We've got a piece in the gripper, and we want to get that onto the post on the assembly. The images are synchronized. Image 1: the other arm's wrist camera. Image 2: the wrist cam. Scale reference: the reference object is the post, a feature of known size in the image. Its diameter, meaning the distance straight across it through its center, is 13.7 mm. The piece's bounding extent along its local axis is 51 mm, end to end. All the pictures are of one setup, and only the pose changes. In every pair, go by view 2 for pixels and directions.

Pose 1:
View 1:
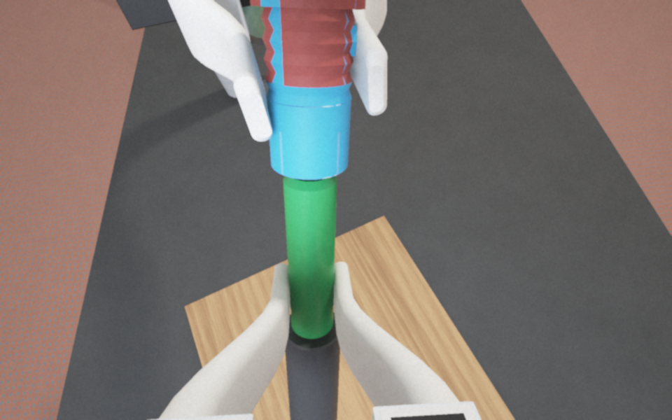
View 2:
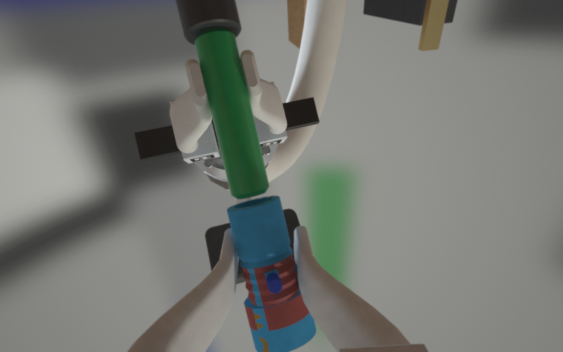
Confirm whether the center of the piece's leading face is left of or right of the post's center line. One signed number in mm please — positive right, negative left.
0.0
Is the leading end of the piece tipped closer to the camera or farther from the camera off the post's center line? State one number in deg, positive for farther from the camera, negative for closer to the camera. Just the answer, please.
0
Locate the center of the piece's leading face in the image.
x=253, y=202
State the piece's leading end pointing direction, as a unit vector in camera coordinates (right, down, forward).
[-0.23, -0.97, -0.07]

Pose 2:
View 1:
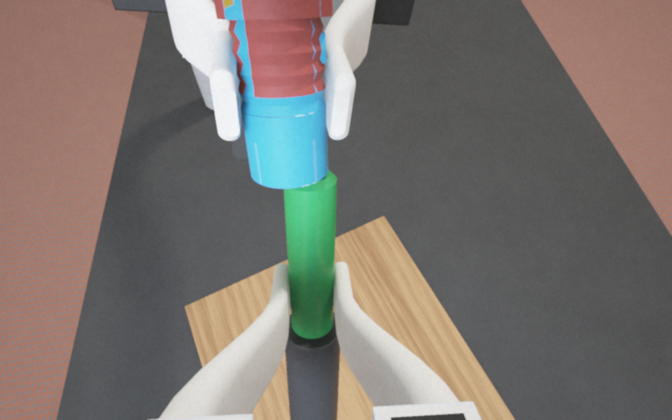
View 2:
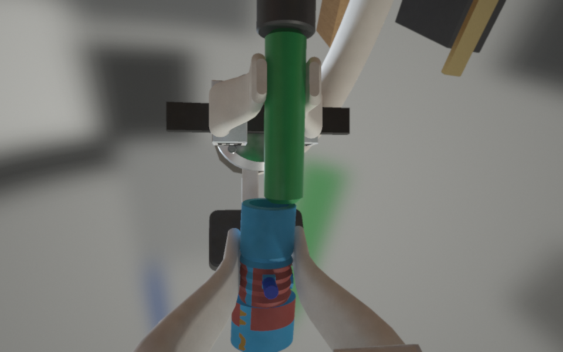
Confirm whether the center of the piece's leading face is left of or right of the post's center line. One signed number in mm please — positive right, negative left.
-5.0
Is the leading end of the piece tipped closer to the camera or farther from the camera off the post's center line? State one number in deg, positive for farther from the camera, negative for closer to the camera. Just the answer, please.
0
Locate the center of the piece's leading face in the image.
x=269, y=203
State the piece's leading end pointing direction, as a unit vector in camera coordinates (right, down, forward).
[0.06, -0.99, -0.12]
